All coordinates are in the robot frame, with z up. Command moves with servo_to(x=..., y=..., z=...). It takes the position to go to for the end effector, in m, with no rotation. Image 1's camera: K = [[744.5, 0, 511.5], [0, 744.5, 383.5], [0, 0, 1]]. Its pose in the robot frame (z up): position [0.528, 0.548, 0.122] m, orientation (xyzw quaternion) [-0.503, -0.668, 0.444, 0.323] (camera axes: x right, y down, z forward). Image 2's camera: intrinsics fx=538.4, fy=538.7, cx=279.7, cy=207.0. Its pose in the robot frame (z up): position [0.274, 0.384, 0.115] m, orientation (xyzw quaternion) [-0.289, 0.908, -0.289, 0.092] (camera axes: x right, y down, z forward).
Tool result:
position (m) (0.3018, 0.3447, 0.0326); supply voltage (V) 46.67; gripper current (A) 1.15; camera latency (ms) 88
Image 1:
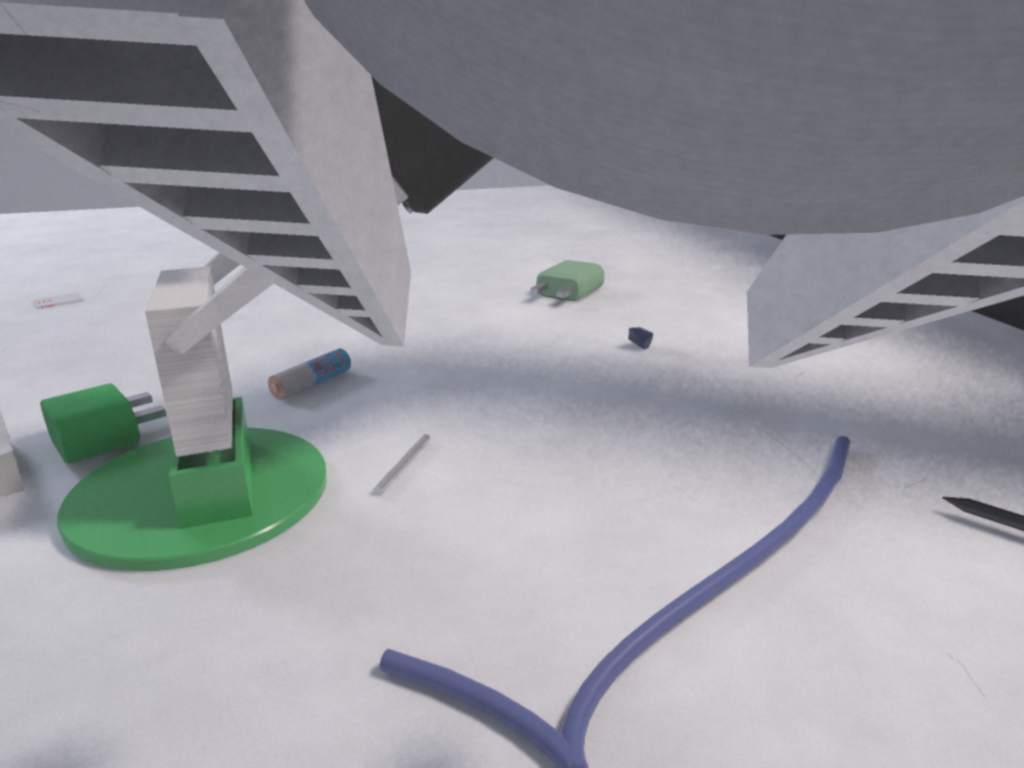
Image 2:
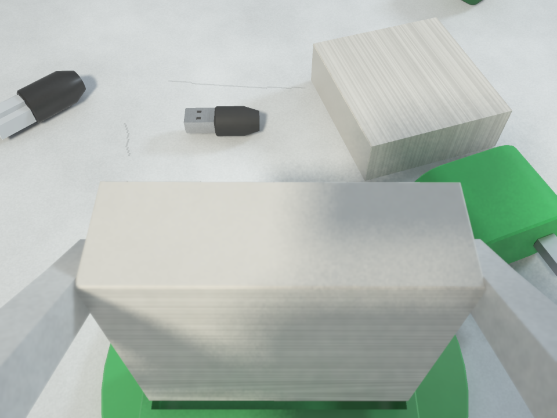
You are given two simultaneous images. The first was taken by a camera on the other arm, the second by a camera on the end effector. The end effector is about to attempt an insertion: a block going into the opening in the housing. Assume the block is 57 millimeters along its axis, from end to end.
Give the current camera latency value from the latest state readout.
88 ms
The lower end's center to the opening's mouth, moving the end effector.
servo_to(x=0.3018, y=0.3446, z=0.0276)
